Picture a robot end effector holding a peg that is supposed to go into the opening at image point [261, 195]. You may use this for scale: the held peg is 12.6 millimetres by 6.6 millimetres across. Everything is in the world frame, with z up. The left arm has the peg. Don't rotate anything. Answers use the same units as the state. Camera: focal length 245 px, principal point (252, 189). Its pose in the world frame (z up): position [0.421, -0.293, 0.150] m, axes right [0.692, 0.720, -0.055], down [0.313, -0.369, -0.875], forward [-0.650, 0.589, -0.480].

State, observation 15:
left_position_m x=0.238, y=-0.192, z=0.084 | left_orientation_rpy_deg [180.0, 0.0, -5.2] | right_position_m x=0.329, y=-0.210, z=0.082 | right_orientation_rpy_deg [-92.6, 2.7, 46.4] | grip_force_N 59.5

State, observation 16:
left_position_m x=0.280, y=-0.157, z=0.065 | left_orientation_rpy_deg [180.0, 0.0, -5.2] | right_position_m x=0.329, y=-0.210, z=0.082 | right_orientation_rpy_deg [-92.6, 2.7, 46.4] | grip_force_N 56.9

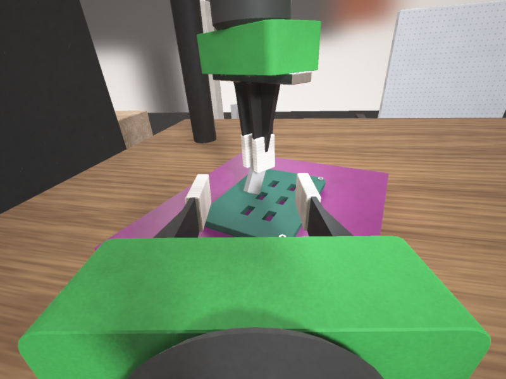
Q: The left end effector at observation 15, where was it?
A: x=0.238, y=-0.192, z=0.084
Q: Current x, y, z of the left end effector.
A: x=0.280, y=-0.157, z=0.065
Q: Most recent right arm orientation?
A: [-92.6, 2.7, 46.4]
